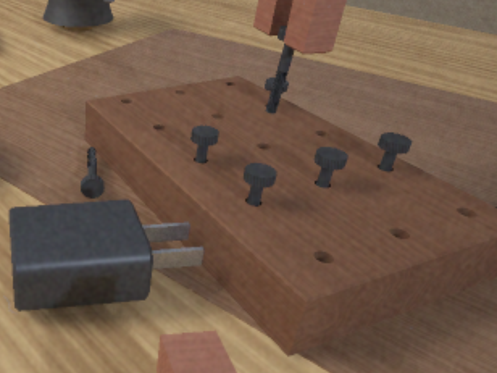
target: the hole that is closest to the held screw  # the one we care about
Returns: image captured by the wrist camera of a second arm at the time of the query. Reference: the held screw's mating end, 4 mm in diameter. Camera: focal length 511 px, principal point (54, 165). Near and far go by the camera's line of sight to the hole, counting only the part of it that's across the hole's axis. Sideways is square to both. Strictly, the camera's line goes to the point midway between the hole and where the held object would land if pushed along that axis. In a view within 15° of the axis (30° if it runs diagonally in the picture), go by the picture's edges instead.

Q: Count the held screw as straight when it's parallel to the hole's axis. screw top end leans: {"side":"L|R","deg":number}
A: {"side":"R","deg":3}
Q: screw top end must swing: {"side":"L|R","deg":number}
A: {"side":"L","deg":3}
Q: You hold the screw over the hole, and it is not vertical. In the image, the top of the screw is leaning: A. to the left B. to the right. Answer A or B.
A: B
